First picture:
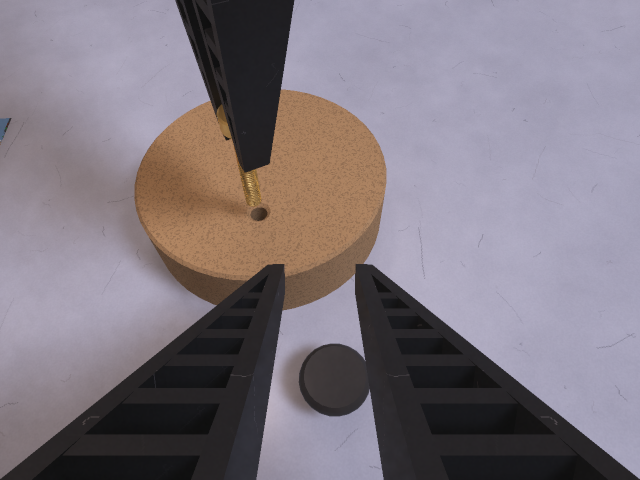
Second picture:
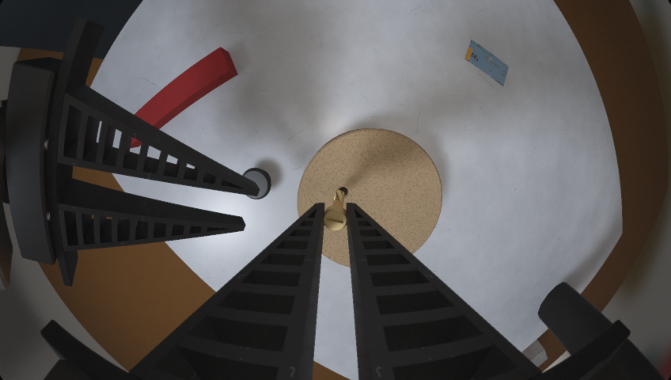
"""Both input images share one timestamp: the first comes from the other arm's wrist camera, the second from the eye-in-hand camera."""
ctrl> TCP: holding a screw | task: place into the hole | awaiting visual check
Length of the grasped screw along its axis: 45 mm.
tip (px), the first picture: (253, 200)
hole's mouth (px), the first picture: (258, 211)
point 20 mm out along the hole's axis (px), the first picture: (251, 178)
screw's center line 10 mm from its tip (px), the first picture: (250, 184)
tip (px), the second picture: (340, 194)
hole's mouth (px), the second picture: (343, 192)
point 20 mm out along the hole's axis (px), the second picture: (344, 200)
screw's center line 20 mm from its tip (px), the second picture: (338, 203)
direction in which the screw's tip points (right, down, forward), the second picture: [0.07, -0.25, 0.97]
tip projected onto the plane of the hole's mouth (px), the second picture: (339, 190)
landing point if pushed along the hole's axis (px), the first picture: (257, 217)
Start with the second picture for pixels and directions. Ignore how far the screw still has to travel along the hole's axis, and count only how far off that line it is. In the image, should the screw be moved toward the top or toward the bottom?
Bottom
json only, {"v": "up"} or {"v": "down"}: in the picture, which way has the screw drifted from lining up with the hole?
{"v": "up"}
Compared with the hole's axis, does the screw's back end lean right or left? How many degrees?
left, 4.0°
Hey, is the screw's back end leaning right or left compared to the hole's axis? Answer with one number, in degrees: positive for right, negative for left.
-4.0
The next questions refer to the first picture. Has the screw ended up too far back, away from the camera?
No
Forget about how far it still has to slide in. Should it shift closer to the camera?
No
